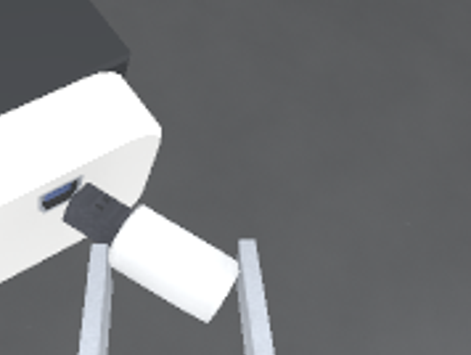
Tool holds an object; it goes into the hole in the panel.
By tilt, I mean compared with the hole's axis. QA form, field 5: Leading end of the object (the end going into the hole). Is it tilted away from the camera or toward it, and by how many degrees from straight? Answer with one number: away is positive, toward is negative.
-9°

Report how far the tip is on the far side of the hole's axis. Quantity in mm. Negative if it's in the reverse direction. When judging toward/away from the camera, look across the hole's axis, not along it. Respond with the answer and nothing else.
-3.0

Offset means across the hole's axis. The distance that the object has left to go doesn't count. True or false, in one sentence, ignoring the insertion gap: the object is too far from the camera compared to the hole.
False, it is not too far from the camera.

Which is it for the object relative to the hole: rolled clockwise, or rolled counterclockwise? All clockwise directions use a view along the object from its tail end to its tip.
clockwise

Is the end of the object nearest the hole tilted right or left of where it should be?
left

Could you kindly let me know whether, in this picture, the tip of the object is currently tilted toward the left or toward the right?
The tip is tilted toward the left.
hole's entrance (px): [59, 195]
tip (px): [73, 202]
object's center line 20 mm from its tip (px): [155, 252]
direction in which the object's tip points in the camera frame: [-0.85, -0.49, 0.18]
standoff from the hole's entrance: 3.9 mm
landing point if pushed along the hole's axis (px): [63, 187]
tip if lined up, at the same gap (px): [69, 210]
